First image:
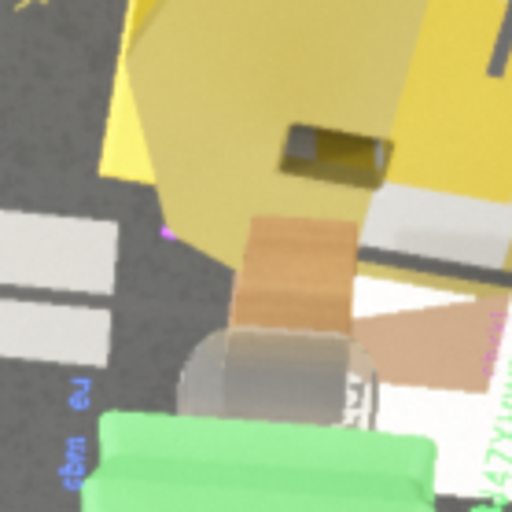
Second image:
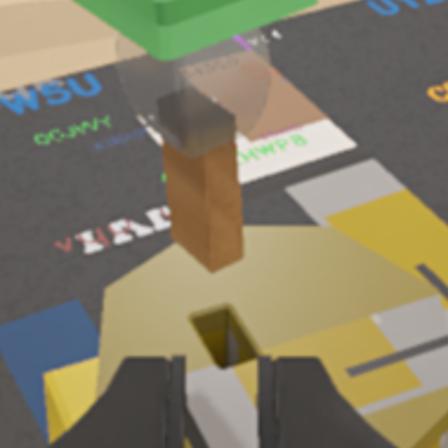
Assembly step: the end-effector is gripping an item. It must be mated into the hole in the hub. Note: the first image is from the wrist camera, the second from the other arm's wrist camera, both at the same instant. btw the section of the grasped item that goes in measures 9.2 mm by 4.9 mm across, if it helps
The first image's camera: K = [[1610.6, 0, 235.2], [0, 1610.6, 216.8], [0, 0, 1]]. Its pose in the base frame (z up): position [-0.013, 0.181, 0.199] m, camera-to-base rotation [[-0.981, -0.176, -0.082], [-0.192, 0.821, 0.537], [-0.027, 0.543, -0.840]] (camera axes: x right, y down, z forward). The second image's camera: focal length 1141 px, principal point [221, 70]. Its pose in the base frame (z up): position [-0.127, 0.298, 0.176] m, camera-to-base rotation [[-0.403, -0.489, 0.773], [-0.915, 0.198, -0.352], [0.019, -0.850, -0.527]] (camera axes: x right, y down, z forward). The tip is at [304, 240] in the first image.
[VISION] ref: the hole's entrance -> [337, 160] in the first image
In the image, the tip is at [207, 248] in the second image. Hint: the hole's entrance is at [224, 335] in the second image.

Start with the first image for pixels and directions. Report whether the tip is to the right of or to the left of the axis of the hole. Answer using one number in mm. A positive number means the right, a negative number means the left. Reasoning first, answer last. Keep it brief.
Tip at [304, 240], hole at [337, 160]
Gap along the axis ≈ 12.3 mm
Pushed straight in, it lands at [303, 165]
Its miss has a component of 33.9 px to the left
Scale that way ≈ 11.0 px/mm
Offset = 33.9 / 11.0 = 3.1 mm
Answer: -3.1
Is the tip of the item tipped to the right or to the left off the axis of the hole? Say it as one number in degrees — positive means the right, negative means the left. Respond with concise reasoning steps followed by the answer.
Tip at [304, 240]
20 mm back along its center line: [283, 396]
If it were straight, that would be at [306, 389]
The difference has a component of 23.3 px to the left
At about 13.42 px/mm, that's 23.3 / 13.42 = 1.7 mm
Its tail end leans asin(1.7 / 20) = 5° that way, so its tip points to the right
Answer: 5
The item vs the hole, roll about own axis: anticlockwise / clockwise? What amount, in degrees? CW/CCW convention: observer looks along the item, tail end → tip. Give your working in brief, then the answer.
Across its tip, its midline runs from [253, 237] to [355, 243]
Matched to the hole, that would run from [254, 229] to [354, 251]
So it's rolled about 11° anticlockwise
Answer: anticlockwise, 11°
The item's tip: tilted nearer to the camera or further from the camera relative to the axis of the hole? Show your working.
Tip at [304, 240]
20 mm back along its center line: [283, 396]
If it were straight, that would be at [306, 389]
The difference has a component of 7.1 px further from the camera
At about 10.48 px/mm, that's 7.1 / 10.48 = 0.7 mm
Its tail end leans asin(0.7 / 20) = 2° that way, so its tip points nearer to the camera
Answer: nearer
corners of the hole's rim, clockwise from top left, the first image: [291, 124], [396, 144], [381, 194], [278, 175]
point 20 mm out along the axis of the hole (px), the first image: [343, 287]
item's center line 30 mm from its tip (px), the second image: [188, 27]
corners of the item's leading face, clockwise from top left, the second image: [171, 238], [203, 224], [244, 258], [211, 274]
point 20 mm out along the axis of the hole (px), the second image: [227, 209]
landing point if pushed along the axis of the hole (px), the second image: [206, 322]
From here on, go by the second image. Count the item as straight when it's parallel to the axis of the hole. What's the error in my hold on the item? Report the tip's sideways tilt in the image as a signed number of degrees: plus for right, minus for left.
5°
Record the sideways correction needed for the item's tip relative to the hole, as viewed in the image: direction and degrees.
Left, 5°
